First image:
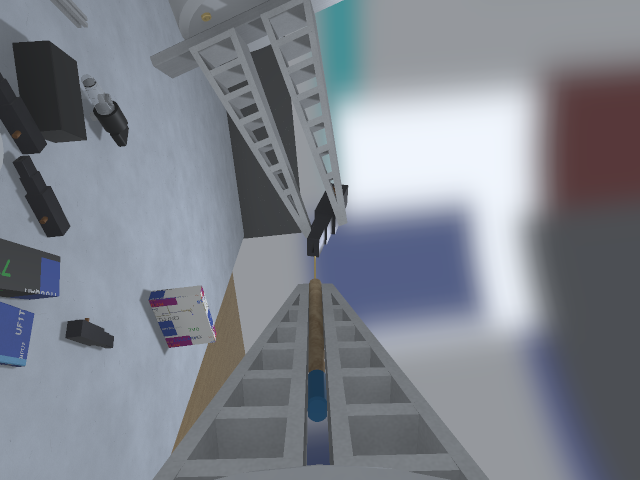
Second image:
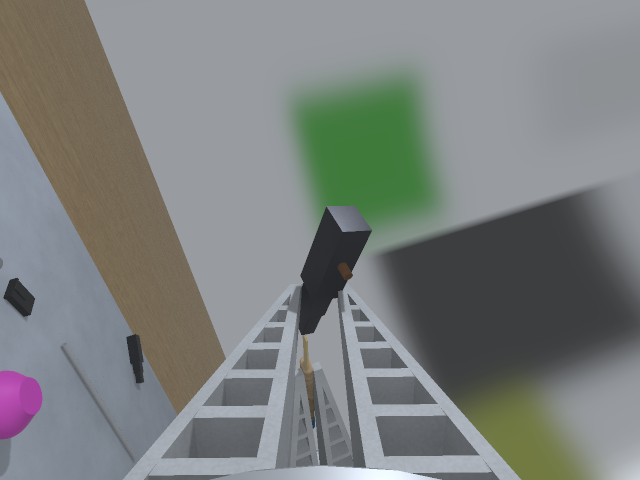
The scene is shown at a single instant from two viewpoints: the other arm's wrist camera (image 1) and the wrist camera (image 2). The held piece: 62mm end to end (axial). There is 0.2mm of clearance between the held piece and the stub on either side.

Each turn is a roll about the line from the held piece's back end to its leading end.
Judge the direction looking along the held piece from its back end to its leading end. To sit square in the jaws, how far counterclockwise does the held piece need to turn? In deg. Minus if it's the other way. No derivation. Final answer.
-23.3

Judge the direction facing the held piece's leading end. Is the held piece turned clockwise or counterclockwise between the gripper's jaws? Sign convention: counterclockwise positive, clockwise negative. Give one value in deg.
-23.3

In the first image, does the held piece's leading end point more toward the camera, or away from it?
Toward
